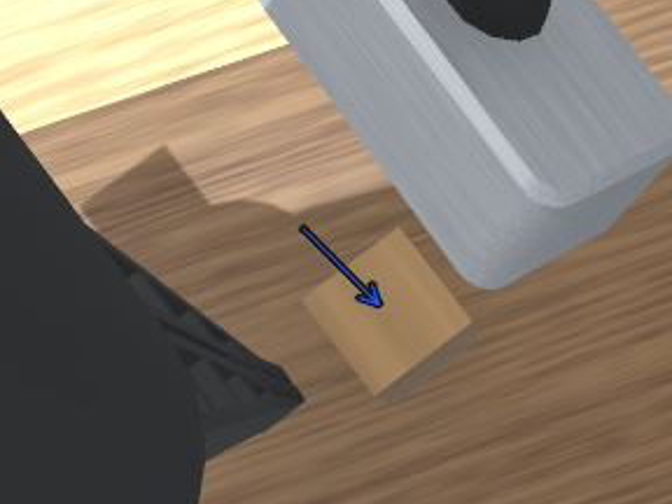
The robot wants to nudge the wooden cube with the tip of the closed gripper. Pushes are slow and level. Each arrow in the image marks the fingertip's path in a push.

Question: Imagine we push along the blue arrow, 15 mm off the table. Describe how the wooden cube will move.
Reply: It slides along with almost no turn.
